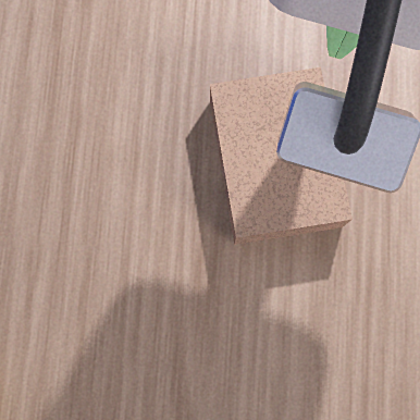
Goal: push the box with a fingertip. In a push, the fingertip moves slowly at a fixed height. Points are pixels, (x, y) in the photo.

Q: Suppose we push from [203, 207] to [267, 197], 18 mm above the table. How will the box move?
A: It slides, and turns counterclockwise by about 25° (seen from above).
